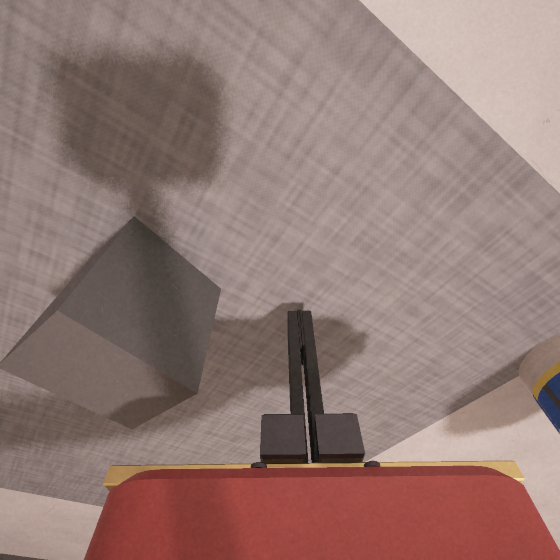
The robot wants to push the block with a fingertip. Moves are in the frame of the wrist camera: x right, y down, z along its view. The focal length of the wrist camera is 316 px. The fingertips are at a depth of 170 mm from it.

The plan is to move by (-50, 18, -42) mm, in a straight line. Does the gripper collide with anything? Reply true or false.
true

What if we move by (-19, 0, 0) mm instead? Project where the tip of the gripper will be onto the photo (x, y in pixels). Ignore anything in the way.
(262, 320)
